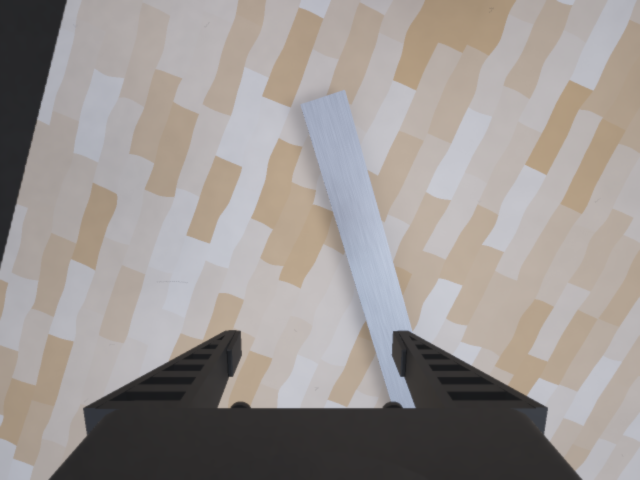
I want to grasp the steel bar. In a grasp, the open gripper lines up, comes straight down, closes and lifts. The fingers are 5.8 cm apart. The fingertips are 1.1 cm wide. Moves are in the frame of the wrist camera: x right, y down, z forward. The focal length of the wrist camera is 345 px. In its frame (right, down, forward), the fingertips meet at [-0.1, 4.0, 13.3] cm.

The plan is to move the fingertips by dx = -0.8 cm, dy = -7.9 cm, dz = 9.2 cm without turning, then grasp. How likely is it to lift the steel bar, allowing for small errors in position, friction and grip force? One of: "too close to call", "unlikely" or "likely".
unlikely

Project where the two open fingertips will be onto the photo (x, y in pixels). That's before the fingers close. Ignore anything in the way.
[261, 178] and [350, 179]

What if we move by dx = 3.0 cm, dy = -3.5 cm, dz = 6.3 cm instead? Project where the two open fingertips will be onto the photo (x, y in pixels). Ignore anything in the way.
[320, 248] and [422, 248]

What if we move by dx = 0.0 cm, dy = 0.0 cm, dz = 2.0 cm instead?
[251, 329] and [382, 329]
